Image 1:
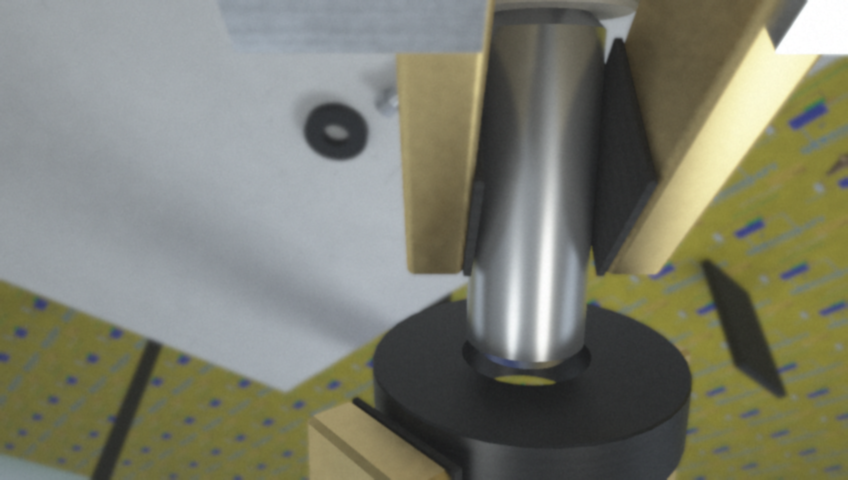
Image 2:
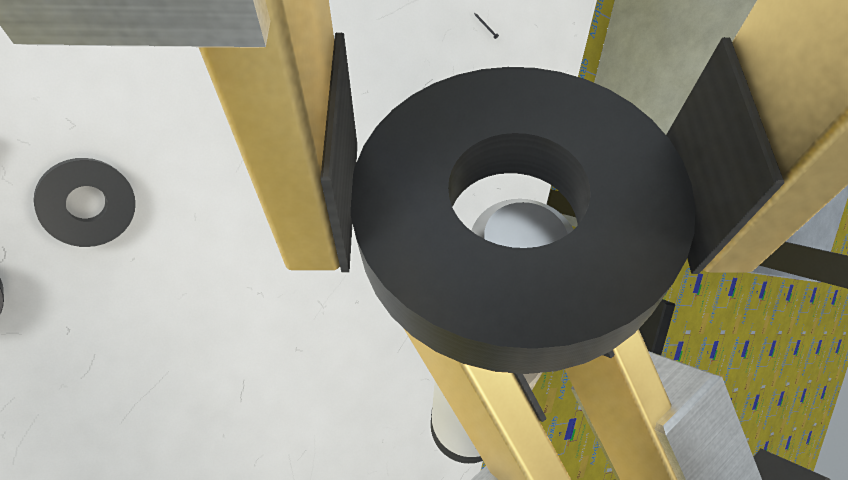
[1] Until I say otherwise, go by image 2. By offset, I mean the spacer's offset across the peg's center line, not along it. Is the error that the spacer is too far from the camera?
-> Yes
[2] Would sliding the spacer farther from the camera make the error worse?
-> Yes
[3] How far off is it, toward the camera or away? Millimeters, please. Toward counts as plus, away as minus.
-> -0.6 mm
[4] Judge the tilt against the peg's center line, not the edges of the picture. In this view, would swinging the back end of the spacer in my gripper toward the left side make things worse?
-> Yes
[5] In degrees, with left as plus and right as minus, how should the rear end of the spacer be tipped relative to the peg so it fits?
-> -3°
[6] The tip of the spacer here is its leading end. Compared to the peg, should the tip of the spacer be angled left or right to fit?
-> Left.
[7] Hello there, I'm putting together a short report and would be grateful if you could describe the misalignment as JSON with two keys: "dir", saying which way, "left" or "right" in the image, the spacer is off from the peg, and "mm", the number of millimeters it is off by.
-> {"dir": "left", "mm": 2.4}
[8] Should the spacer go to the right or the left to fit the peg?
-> It should go to the right.
